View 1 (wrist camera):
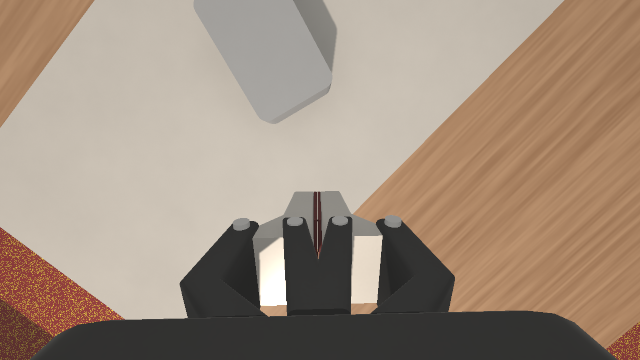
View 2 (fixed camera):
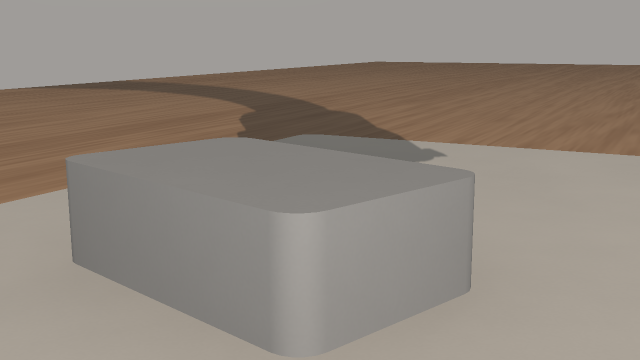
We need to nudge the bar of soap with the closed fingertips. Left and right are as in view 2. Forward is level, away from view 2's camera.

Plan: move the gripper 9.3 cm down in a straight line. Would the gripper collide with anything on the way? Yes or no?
No
